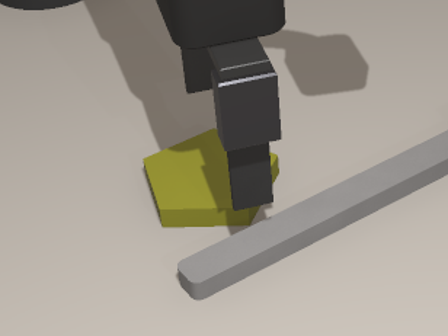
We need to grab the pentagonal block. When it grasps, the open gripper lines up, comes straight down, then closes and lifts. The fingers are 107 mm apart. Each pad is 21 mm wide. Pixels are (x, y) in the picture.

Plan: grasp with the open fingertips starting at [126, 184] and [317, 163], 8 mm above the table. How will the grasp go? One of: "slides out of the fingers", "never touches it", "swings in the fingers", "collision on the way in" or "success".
success
